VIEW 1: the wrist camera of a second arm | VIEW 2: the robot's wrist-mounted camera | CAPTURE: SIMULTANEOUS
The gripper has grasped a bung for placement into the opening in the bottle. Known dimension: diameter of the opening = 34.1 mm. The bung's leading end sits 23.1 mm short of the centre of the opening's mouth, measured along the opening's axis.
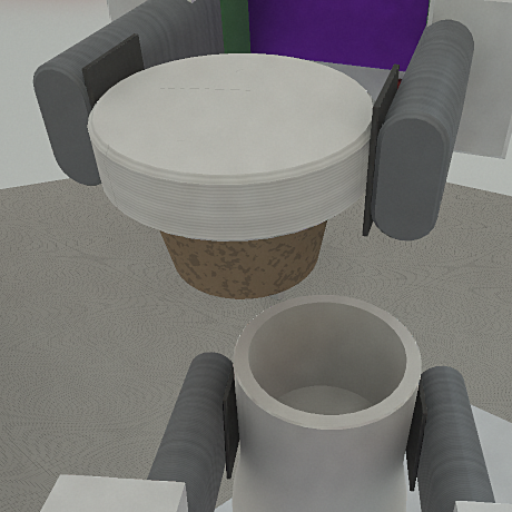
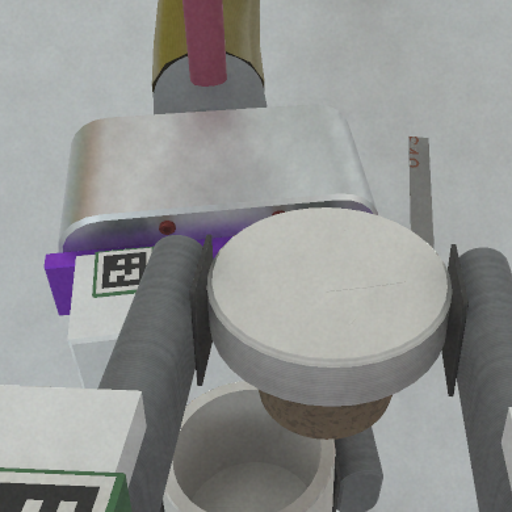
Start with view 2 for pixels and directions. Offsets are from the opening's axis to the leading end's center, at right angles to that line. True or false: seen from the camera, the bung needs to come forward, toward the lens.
False
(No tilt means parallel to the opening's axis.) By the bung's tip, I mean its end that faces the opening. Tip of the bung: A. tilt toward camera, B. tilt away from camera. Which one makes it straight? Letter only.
B
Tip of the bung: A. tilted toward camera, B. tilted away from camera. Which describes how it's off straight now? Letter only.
A
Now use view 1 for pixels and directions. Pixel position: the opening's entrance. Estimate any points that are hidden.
(327, 353)
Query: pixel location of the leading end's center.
(246, 251)
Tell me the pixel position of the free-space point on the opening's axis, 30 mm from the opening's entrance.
(334, 236)
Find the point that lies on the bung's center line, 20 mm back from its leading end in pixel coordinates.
(239, 159)
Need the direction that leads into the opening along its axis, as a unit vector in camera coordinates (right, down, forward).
[-0.02, 0.77, 0.64]
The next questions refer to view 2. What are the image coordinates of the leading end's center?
(325, 383)
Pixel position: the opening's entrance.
(247, 448)
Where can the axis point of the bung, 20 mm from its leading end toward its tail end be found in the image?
(328, 312)
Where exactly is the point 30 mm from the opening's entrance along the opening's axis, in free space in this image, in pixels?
(243, 358)
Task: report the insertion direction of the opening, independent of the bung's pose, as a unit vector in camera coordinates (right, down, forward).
[-0.03, 0.85, 0.53]
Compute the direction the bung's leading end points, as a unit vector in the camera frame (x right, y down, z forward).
[-0.03, 0.87, 0.49]
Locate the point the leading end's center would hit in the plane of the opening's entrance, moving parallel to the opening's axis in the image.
(322, 451)
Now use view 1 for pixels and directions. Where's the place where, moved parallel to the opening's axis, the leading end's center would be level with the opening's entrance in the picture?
(251, 336)
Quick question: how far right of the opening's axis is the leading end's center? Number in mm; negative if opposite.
-16.6
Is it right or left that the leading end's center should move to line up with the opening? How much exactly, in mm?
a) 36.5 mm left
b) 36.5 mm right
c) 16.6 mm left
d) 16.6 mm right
d
